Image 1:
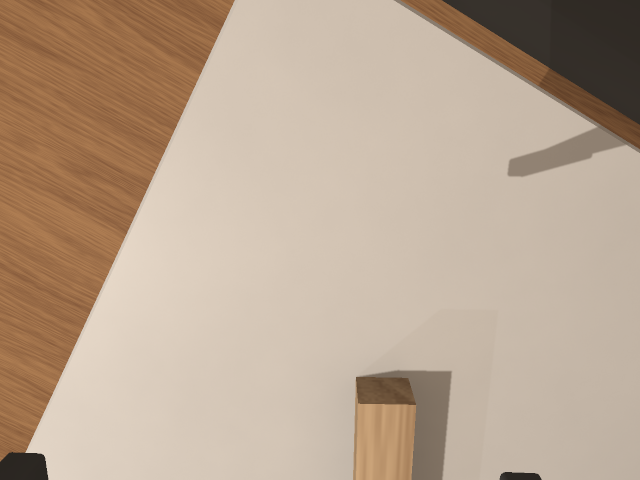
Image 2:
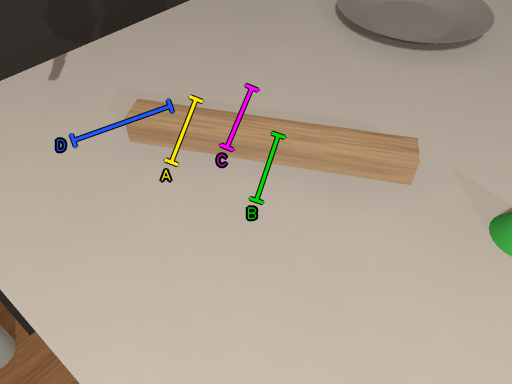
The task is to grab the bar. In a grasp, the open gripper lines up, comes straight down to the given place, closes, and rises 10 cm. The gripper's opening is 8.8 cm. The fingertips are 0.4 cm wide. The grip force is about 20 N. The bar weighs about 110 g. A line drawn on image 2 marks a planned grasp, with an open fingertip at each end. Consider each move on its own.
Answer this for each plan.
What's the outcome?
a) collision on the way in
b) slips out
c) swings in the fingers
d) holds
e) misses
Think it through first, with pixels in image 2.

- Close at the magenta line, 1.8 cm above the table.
Open fingertips: (226, 147) and (251, 87)
Way in: clear.
The fingers overlap it by 0.7 cm from their tips.
Width at the pads: 2.9 cm
Once gripped, the pads press on it about 5° from head-on.
Weight: about 110 g
Center of mass: (268, 139), 2.9 cm horizontally from the middle of where it's gripped
The pads can hold that.
Answer: d

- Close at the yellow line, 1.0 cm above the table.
Open fingertips: (171, 162) and (196, 99)
Way in: clear.
The fingers overlap it by 1.5 cm from their tips.
Width at the pads: 2.9 cm
Once gripped, the pads press on it about 5° from head-on.
Weight: about 110 g
Center of mass: (268, 139), 7.4 cm horizontally from the middle of where it's gripped
The pads can hold that.
Answer: d
